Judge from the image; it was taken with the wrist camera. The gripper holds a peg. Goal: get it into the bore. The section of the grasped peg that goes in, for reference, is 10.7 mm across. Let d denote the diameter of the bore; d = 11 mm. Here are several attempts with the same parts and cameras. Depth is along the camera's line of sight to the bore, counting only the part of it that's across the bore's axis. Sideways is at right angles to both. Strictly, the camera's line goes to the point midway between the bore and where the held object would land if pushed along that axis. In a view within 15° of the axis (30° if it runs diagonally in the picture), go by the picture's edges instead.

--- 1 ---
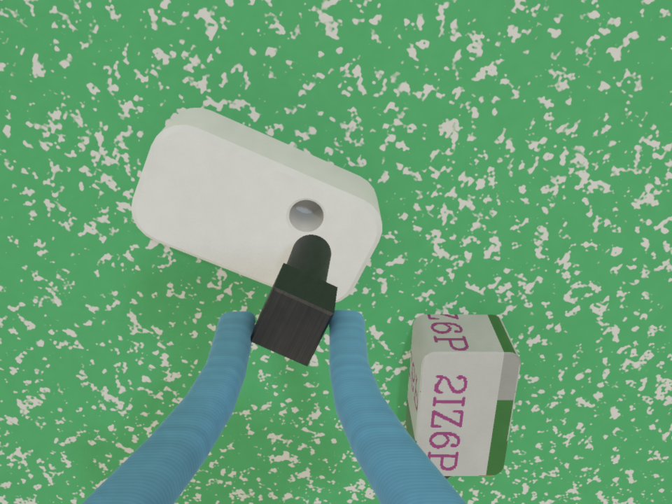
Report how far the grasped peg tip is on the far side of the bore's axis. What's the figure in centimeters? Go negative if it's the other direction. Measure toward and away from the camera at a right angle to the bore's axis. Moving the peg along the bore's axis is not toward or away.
-0.18
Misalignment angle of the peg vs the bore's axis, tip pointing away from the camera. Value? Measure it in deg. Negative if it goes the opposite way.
7
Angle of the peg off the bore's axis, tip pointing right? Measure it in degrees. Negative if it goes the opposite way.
4
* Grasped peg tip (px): (311, 253)
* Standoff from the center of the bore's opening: 3.00 cm

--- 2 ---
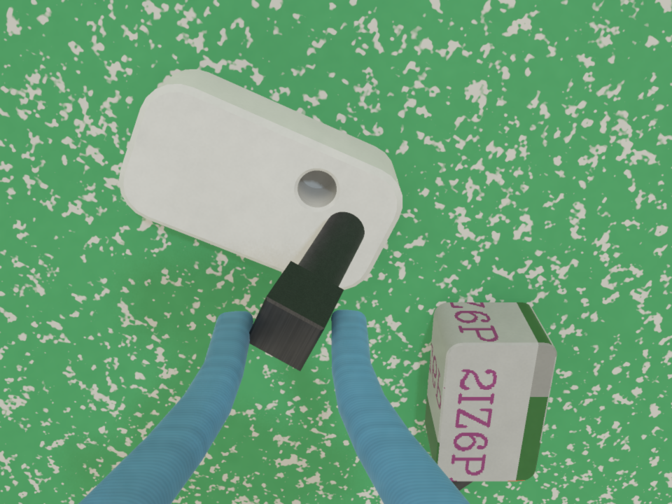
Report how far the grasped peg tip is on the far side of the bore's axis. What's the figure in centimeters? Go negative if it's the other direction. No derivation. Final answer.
0.66
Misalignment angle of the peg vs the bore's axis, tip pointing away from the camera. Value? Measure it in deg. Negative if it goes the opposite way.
-3
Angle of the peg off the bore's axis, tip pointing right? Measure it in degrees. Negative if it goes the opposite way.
16
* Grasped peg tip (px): (344, 230)
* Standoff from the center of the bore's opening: 1.29 cm

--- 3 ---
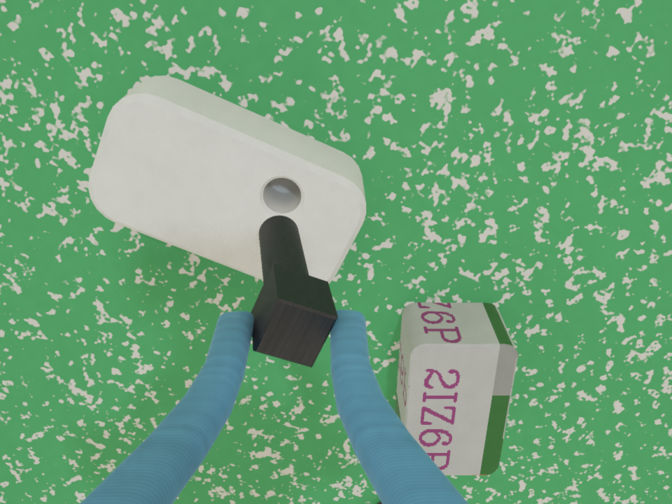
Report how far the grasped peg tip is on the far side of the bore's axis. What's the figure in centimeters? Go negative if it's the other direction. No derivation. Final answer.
0.43
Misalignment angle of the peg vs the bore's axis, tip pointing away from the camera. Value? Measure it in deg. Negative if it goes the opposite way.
2
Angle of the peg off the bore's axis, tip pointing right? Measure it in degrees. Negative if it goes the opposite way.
-8
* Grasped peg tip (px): (278, 233)
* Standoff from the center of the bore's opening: 1.52 cm

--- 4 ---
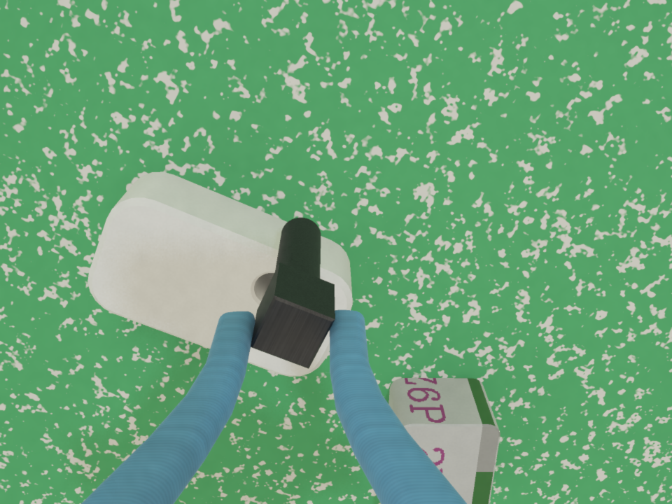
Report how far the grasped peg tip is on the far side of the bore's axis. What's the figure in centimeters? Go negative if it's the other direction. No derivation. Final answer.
-2.40
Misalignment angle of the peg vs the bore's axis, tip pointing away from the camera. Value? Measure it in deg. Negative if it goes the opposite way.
0
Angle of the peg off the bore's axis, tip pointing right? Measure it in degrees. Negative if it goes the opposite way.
0
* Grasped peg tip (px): (301, 235)
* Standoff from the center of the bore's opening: 1.15 cm

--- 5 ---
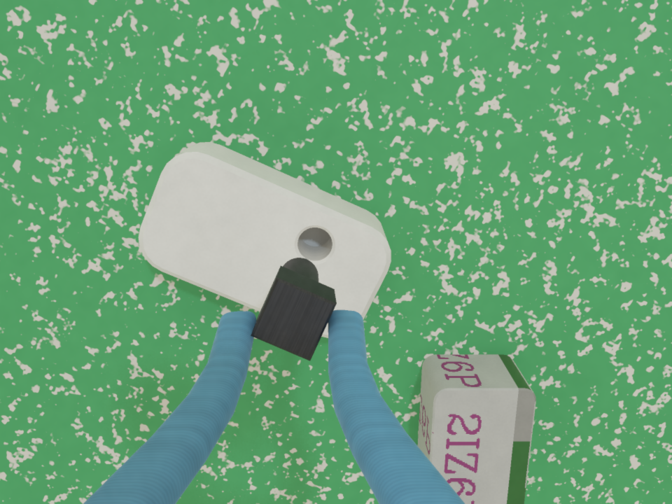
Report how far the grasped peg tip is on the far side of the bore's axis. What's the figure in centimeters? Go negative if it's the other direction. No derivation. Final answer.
0.17
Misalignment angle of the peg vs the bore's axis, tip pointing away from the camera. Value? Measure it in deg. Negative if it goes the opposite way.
9
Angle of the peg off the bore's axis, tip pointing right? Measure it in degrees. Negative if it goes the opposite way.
0
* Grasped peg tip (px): (299, 276)
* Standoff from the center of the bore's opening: 2.61 cm

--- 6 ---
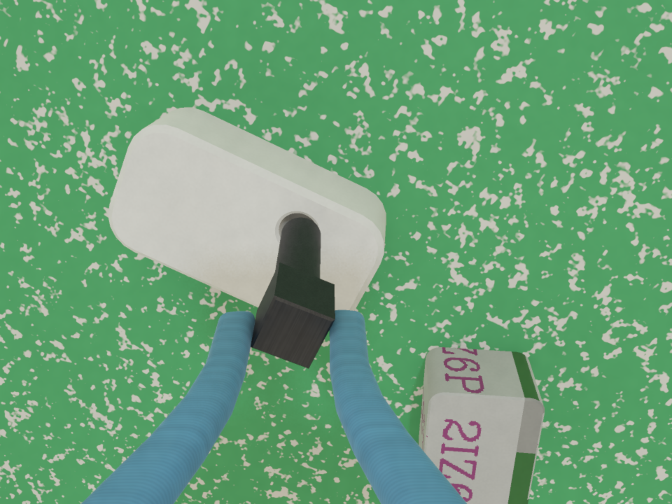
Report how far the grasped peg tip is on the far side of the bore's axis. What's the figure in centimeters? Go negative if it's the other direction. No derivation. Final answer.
-0.24
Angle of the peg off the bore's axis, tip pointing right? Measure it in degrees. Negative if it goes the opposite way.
-6
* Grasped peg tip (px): (301, 235)
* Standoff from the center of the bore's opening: 0.66 cm

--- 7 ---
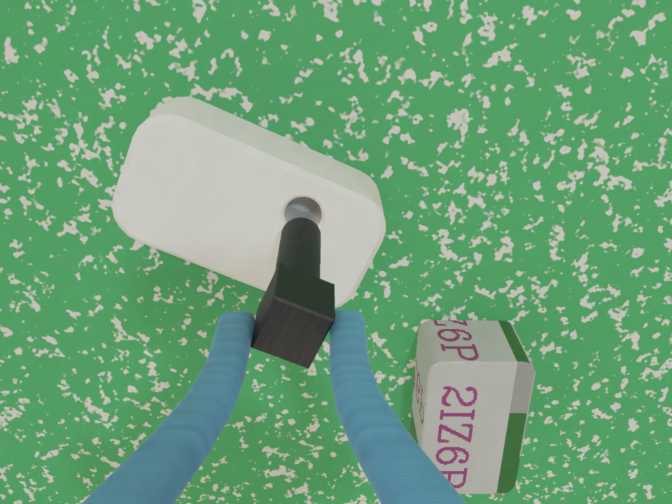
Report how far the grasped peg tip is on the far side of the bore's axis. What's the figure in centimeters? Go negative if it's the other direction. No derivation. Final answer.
0.00
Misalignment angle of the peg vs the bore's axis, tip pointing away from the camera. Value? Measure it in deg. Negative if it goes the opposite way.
0
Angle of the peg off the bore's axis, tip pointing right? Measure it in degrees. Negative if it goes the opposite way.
0
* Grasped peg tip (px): (301, 235)
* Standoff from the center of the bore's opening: 1.45 cm

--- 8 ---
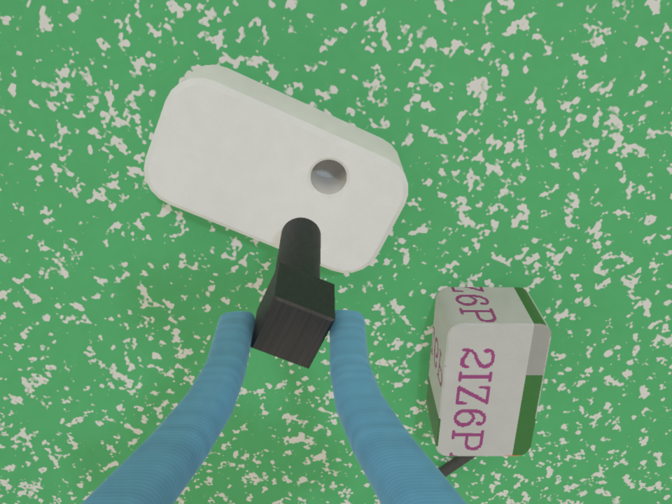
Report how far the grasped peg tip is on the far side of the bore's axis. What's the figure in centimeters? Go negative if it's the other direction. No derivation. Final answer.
0.82
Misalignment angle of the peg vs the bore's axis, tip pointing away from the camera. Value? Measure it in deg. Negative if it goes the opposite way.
0
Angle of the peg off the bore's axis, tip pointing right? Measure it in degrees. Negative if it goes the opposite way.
0
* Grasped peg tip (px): (301, 235)
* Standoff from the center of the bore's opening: 2.49 cm
